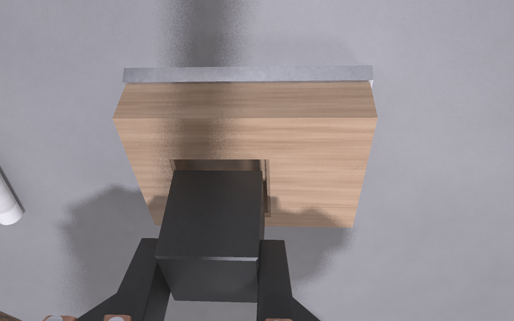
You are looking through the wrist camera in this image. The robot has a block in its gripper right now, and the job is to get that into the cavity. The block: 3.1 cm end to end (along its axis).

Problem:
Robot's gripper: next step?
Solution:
Shift the block 0.8 mm away from the camera. Then slide it straight in.
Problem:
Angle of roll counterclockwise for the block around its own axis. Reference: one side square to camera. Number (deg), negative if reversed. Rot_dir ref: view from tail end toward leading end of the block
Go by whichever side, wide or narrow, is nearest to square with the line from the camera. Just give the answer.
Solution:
10
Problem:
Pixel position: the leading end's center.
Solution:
(222, 195)
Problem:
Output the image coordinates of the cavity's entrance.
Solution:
(223, 190)
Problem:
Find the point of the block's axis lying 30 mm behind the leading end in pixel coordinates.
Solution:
(212, 278)
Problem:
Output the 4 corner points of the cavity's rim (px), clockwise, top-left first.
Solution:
(172, 161), (265, 161), (267, 215), (187, 214)
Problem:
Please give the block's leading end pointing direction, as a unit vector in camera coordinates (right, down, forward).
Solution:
[0.05, -0.75, 0.67]
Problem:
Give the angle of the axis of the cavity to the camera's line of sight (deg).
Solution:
53°
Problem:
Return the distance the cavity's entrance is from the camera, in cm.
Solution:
14.7 cm
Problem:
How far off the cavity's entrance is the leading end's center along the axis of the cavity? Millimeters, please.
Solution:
2.9 mm
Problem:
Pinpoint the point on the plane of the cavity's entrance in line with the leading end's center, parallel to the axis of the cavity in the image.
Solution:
(223, 189)
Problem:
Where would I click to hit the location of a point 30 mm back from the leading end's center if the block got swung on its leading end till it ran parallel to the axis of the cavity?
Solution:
(212, 278)
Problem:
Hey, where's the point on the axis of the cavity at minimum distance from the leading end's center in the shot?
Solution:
(222, 197)
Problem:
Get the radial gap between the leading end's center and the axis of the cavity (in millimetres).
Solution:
0.8 mm
